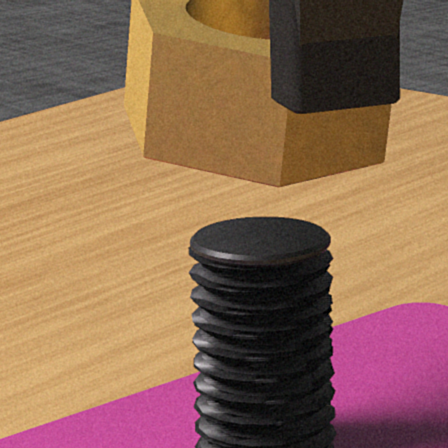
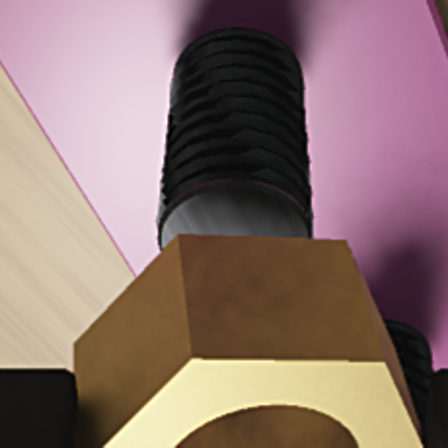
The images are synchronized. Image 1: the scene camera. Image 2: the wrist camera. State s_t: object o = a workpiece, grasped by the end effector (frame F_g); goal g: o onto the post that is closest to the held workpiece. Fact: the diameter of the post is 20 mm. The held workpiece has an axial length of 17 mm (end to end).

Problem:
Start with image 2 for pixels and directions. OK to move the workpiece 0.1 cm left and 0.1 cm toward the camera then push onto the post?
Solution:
No. Tilt the workpiece's back end 8° left and 4° away from the camera, pivoting on its leading end. Then make that move, and push it straight on.
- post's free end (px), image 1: (260, 235)
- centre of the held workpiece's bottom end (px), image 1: (252, 135)
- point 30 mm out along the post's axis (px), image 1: (254, 18)
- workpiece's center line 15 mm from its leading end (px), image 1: (263, 28)
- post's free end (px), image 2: (234, 242)
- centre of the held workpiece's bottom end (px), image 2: (238, 344)
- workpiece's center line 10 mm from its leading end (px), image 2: (250, 418)
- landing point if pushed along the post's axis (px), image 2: (239, 247)
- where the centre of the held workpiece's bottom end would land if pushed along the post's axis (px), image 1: (255, 237)
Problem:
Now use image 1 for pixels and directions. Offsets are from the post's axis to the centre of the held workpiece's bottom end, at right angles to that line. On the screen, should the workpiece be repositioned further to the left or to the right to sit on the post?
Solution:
It should be repositioned further to the right.
